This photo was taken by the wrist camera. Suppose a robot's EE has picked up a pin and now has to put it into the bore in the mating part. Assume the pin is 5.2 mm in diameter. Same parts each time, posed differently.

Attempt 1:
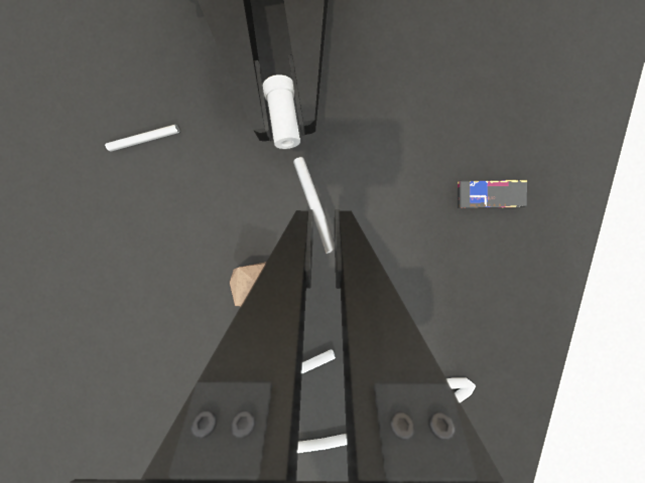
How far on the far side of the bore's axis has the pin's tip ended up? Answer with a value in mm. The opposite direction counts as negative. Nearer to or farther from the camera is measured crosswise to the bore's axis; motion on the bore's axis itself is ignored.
-2.3
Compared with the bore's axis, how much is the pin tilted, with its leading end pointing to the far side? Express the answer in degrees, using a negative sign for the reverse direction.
8
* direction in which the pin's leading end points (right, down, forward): [-0.33, -0.93, 0.17]

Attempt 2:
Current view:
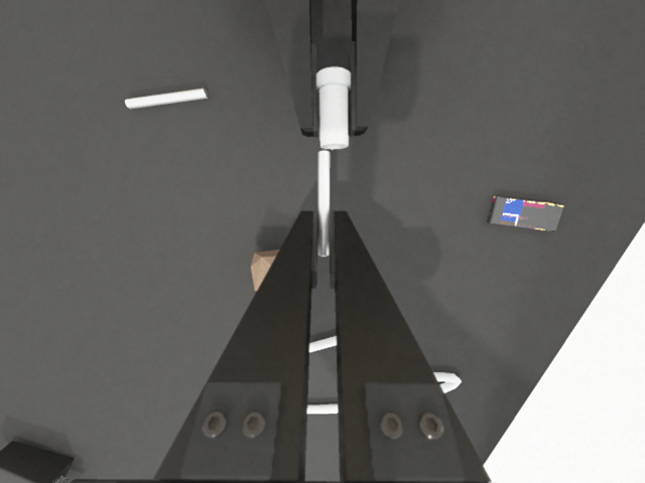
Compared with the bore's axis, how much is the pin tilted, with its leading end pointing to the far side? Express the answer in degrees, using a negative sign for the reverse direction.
5
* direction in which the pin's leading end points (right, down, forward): [0.00, -1.00, -0.06]

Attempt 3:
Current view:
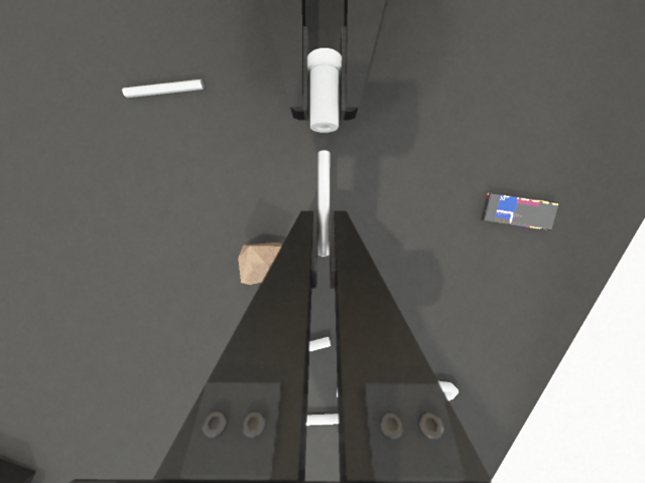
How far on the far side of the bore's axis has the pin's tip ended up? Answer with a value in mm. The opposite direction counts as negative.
0.0
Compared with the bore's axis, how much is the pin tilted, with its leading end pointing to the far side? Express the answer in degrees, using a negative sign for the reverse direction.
0
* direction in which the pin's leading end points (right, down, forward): [0.00, -1.00, -0.06]

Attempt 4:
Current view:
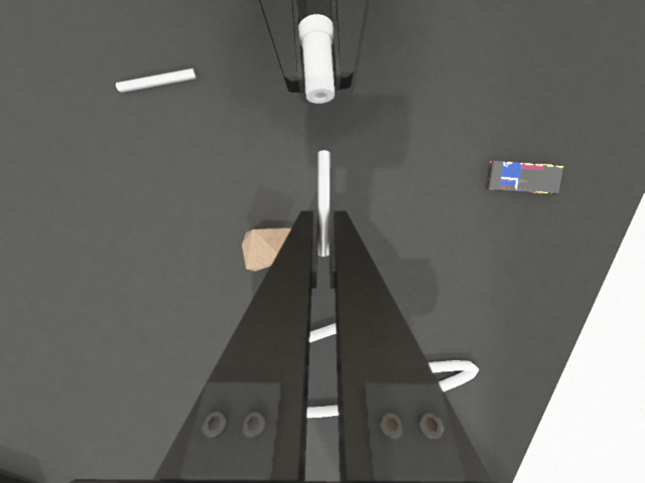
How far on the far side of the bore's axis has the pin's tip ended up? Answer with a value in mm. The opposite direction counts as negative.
1.4
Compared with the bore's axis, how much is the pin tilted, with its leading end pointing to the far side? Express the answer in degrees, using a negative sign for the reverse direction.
-2
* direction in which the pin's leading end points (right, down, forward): [0.00, -1.00, -0.06]

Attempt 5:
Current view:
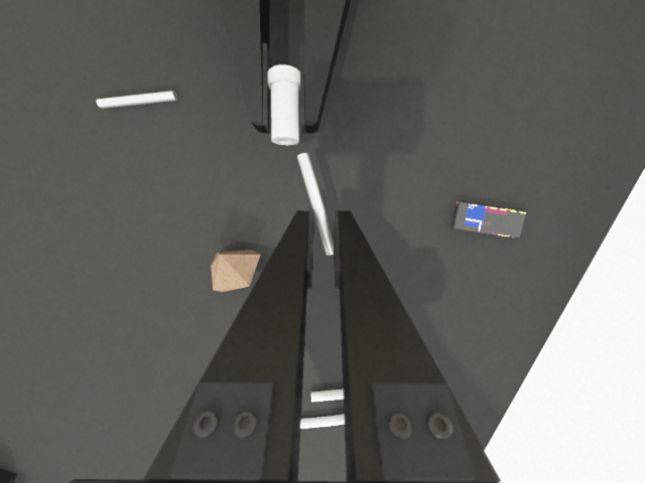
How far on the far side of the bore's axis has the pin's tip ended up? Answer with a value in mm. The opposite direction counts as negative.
-3.3
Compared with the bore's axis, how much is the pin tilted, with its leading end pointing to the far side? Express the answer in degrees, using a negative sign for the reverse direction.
2
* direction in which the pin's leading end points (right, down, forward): [-0.29, -0.96, -0.06]

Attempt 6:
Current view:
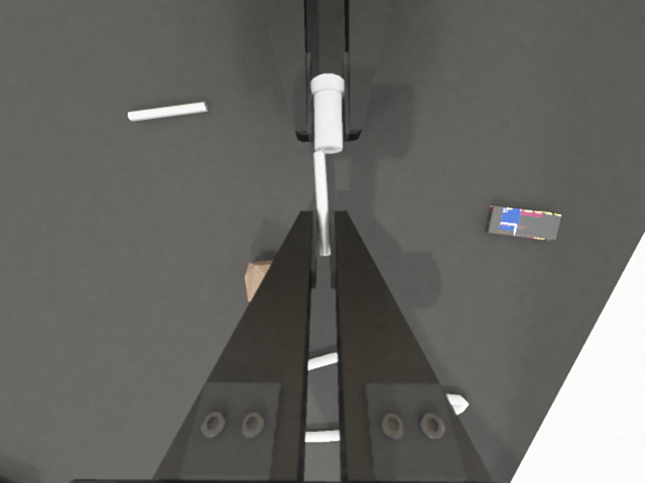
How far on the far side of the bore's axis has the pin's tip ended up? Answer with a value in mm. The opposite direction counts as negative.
0.2
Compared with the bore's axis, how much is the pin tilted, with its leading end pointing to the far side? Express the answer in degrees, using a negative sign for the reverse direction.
2
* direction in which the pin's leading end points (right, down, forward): [-0.06, -1.00, -0.02]

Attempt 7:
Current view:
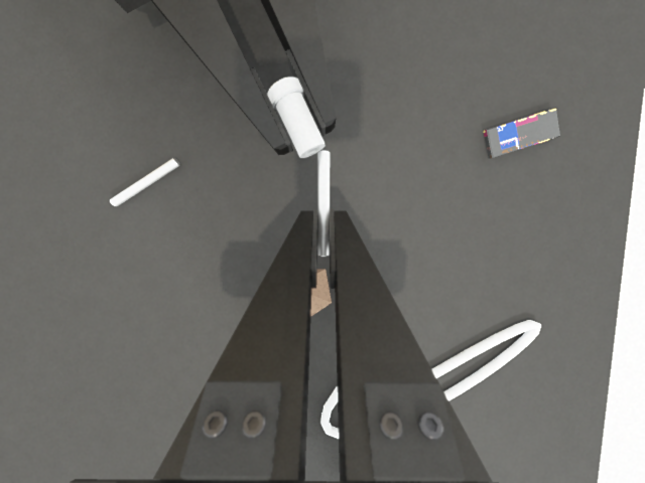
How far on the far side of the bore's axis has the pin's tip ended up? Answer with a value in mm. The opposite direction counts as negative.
2.3
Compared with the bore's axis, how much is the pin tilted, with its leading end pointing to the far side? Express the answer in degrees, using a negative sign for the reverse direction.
4
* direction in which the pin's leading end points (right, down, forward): [0.00, -1.00, -0.06]

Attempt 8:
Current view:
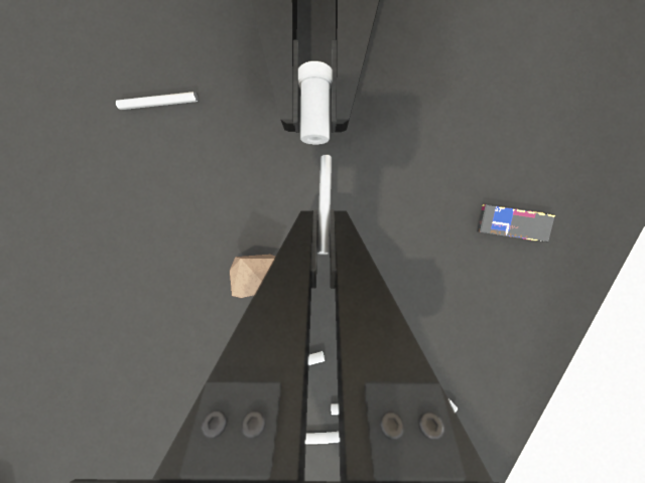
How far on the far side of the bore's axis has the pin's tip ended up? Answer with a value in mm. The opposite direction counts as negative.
9.1
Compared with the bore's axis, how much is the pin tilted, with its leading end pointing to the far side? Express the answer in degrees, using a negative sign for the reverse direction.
13
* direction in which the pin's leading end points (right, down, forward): [0.04, -0.98, 0.19]
